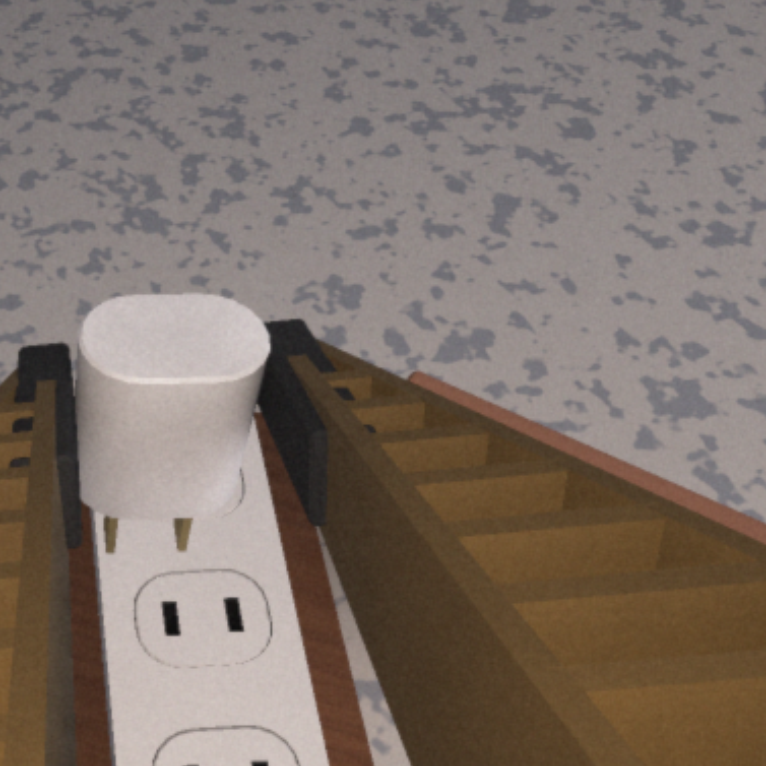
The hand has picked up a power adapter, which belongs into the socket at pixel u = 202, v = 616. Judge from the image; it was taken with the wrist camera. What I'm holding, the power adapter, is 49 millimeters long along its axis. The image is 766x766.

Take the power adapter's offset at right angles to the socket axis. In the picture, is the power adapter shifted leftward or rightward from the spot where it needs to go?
It's shifted leftward.
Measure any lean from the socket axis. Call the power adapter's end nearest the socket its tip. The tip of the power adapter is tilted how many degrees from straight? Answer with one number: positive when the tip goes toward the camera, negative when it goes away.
+3°
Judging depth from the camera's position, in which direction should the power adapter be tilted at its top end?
Toward the camera's position
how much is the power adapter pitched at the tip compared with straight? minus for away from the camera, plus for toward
+3°
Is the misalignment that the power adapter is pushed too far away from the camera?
No
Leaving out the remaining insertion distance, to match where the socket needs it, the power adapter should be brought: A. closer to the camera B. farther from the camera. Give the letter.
B
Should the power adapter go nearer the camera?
No
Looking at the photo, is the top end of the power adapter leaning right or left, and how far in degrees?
Right, 3°
